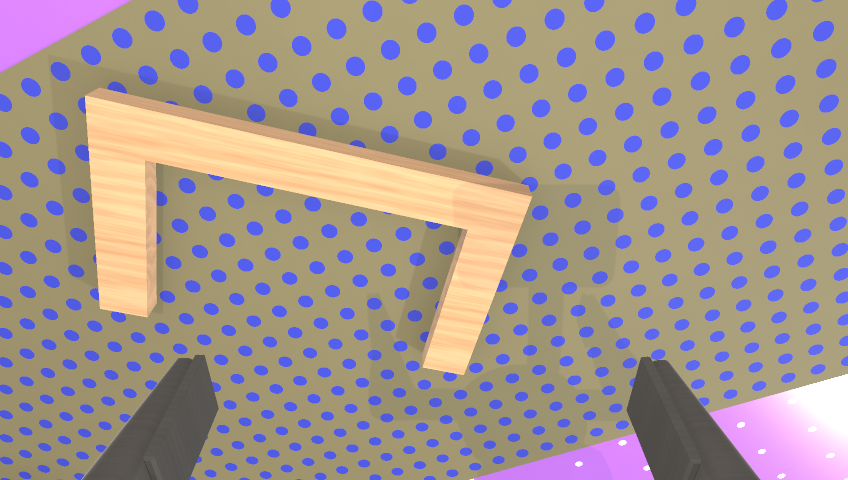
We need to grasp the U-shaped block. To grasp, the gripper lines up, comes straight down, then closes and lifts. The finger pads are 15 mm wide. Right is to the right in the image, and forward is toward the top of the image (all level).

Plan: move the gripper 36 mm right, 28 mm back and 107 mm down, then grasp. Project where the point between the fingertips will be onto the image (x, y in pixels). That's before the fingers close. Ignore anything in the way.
[514, 236]

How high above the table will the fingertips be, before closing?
16 mm

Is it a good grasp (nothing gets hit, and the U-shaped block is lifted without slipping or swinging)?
No

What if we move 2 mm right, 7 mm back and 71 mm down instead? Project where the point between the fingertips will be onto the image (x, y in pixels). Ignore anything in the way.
[428, 238]

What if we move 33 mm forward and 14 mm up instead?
[422, 294]
